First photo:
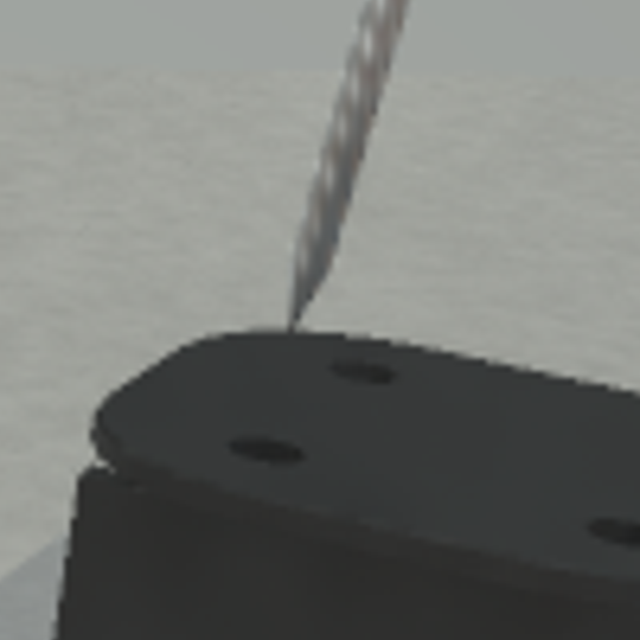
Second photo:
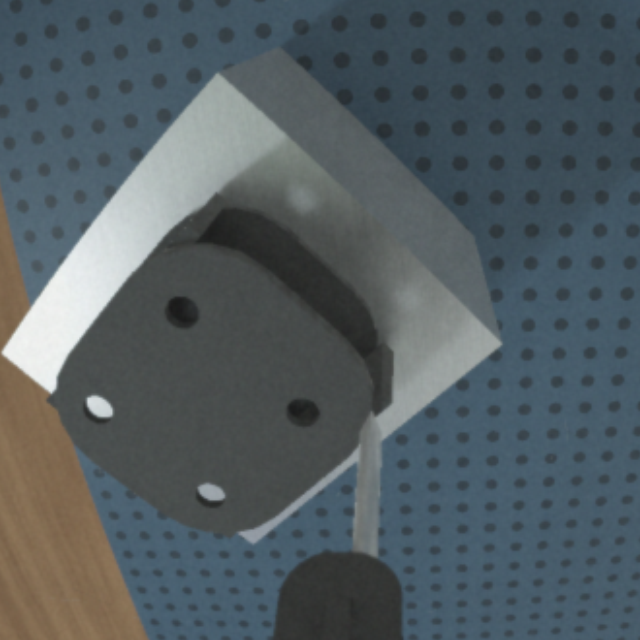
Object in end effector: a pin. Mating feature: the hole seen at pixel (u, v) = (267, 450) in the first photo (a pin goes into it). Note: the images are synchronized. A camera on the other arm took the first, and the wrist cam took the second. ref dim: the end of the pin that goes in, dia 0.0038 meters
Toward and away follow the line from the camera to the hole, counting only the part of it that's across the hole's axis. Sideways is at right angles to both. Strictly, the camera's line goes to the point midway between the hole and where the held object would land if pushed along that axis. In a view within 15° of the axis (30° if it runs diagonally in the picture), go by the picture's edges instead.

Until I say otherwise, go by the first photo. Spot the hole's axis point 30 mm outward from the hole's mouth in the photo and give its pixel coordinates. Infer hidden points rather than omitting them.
(339, 61)

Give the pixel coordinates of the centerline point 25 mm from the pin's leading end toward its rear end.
(374, 45)

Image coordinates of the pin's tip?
(291, 327)

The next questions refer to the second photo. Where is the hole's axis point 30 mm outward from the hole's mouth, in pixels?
(126, 405)

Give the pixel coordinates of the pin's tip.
(371, 412)

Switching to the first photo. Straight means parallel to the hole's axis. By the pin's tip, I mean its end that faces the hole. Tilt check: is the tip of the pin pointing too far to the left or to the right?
left

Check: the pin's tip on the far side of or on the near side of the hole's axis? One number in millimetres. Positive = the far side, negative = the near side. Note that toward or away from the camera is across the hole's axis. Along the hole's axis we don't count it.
37.9

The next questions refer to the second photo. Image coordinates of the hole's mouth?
(182, 312)

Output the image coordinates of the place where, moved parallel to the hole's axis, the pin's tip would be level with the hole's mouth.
(372, 412)

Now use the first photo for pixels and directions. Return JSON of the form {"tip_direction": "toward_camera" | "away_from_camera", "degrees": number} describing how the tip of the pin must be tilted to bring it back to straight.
{"tip_direction": "away_from_camera", "degrees": 4}

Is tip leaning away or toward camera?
toward

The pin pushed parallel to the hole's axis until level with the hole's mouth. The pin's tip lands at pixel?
(290, 329)

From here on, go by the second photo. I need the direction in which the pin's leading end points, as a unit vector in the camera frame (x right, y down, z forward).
[0.00, -0.66, 0.75]

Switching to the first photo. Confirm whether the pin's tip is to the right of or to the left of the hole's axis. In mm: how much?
right, 0.1 mm

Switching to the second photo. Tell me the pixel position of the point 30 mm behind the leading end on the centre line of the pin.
(365, 540)

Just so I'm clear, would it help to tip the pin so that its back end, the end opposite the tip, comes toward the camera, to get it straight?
Yes

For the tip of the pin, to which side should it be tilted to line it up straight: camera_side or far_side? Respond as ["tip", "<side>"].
["tip", "far_side"]
